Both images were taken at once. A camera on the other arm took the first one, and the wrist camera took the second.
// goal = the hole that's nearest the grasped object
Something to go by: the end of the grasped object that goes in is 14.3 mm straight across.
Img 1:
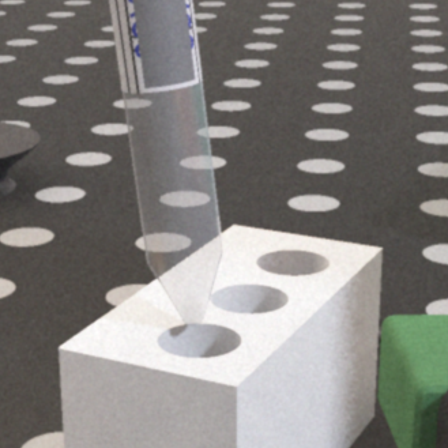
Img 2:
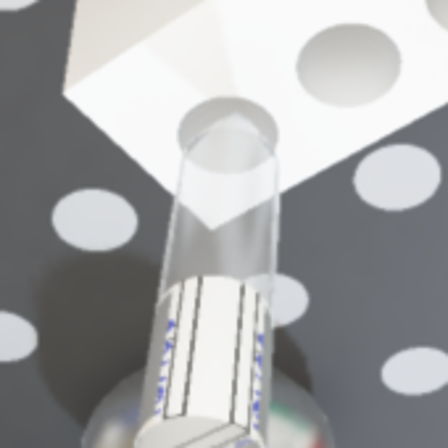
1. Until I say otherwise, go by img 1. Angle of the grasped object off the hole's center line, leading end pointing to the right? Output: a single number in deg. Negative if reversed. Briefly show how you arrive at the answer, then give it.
Leading end at [193, 321]
50 mm back along its center line: [158, 56]
If it were straight, that would be at [190, 57]
The difference has a component of 32.7 px to the left
At about 5.71 px/mm, that's 32.7 / 5.71 = 5.7 mm
Its rear end leans asin(5.7 / 50) = 7° that way, so its leading end points to the right
Answer: 7
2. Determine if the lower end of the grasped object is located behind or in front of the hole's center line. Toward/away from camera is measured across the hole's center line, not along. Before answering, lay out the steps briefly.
Img 1: leading end at [193, 321], hole at [199, 340]
Img 2: leading end at [235, 121], hole at [228, 136]
Let g be the gap along the axis, d the offset away from img 1's camera, and s the offset to the right in img 1
s ≈ -1.0 mm
In img 1 it looks 3.5 mm out along the axis: 0.91 g + 0.41 d = 3.5
In img 2 it looks -2.2 mm out along the axis: 0.64 g - 0.69 d + 0.35 s = -2.2
Solving: g = 1.9 mm, d = 4.4 mm
Answer: Behind
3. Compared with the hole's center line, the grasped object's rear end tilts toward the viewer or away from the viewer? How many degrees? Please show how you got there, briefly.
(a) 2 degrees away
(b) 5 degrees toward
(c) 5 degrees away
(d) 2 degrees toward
If it were straight, the grasped object would be seen about 66° from end-on
It's seen about 71° from end-on
Its rear end leans 71 - 66 = 5° away from the viewer, so its leading end points toward the viewer
Answer: c
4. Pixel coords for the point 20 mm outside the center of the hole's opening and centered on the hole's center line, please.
[198, 239]
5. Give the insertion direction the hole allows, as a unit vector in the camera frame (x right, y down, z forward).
[0.02, 0.93, 0.38]
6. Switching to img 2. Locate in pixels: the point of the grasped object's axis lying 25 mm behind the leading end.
[224, 221]
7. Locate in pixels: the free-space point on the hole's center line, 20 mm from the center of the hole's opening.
[229, 226]
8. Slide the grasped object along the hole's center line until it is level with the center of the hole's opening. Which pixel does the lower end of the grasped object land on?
[234, 113]
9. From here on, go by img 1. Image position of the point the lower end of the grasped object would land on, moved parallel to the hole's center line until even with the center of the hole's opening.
[193, 330]
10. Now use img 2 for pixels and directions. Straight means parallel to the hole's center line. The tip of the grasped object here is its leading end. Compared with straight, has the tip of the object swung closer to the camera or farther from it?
farther
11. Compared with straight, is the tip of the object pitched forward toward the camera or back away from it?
The tip is pitched back away from the camera.
